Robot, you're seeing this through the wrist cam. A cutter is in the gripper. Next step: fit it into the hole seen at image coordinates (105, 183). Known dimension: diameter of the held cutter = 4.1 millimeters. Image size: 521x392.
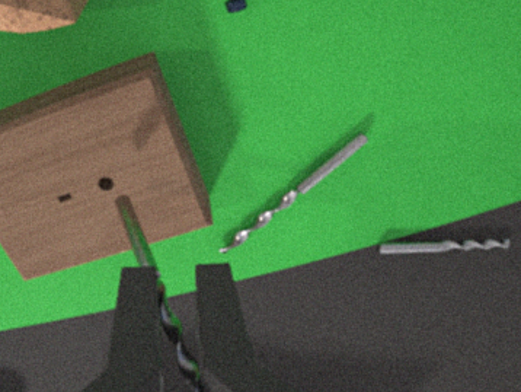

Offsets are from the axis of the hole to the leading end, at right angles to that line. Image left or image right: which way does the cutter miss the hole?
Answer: Image right
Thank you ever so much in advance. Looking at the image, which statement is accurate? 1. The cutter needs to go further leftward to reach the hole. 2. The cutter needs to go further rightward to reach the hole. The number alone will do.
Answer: 1
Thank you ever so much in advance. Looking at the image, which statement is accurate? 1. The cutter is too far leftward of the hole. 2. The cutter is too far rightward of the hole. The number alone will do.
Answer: 2
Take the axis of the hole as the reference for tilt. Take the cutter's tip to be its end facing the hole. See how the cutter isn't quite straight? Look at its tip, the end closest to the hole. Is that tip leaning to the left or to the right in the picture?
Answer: Left
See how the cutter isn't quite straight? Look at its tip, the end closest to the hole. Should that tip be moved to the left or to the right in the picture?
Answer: Right
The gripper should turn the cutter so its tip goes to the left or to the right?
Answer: So the tip goes to the right.
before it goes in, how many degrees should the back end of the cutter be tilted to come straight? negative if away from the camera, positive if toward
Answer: +8°
